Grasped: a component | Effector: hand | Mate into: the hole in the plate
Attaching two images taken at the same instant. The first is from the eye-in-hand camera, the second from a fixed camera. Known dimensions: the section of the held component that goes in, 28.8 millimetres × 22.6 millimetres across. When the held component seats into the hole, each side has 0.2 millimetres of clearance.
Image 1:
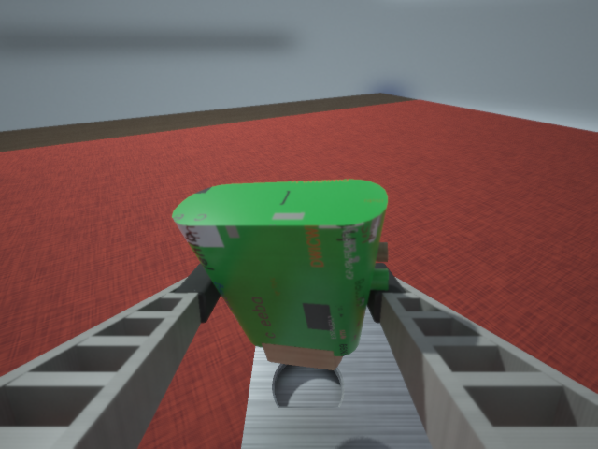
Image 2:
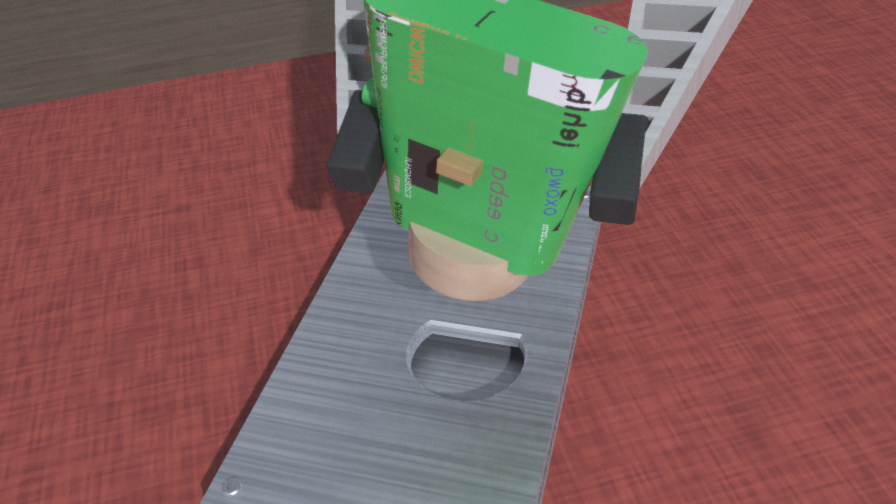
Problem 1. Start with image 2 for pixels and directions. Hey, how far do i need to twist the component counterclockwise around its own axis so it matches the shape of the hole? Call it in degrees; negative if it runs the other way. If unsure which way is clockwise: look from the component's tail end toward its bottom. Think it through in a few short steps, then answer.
Across its bottom, its midline runs from (418, 236) to (523, 280)
Matched to the hole, that would run from (413, 244) to (527, 272)
So it's rolled about 12° clockwise
Answer: 12
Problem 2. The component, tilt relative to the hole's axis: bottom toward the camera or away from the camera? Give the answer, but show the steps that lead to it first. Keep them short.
If it were straight, the component would be seen about 49° from end-on
It's seen about 47° from end-on
Its tail end leans 49 - 47 = 2° toward the camera, so its bottom points away from the camera
Answer: Away
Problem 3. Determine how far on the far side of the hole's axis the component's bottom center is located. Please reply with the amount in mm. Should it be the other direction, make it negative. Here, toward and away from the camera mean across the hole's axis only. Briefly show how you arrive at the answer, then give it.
Image 2: bottom at (469, 258), hole at (466, 352)
Image 1: bottom at (305, 345), hole at (308, 384)
Let g be the gap along the axis, d the offset away from image 2's camera, and s the offset to the right in image 2
s ≈ 2.2 mm
In image 2 it looks 21.6 mm out along the axis: 0.67 g + 0.74 d - 0.01 s = 21.6
In image 1 it looks 12.1 mm out along the axis: 0.47 g - 0.83 d - 0.31 s = 12.1
Solving: g = 30.3 mm, d = 1.8 mm
Answer: 1.8
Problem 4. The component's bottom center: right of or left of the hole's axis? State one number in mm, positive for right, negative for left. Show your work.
Bottom at (469, 258), hole at (466, 352)
Gap along the axis ≈ 30.4 mm
Pushed straight in, it lands at (475, 347)
Its miss has a component of 8.5 px right
Scale that way ≈ 3.94 px/mm
Offset = 8.5 / 3.94 = 2.2 mm
Answer: 2.2
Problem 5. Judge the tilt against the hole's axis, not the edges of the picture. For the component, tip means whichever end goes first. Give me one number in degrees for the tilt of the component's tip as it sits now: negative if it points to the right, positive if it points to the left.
+8°
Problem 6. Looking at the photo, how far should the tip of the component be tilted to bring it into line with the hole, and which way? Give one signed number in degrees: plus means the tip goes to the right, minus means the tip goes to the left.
8°
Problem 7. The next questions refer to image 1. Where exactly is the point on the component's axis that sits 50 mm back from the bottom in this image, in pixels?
(281, 233)
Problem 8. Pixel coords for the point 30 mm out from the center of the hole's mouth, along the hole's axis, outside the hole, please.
(309, 340)
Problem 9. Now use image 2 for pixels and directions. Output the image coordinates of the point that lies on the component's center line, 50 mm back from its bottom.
(494, 67)
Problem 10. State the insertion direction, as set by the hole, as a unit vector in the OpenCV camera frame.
[0.06, 0.75, 0.65]
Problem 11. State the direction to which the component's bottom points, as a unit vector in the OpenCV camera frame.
[-0.08, 0.73, 0.68]
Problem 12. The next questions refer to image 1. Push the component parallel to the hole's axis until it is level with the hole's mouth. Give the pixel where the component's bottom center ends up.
(304, 389)
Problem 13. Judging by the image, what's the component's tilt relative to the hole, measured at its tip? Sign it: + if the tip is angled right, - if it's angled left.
8°
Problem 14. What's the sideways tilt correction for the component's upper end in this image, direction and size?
Right, 8°
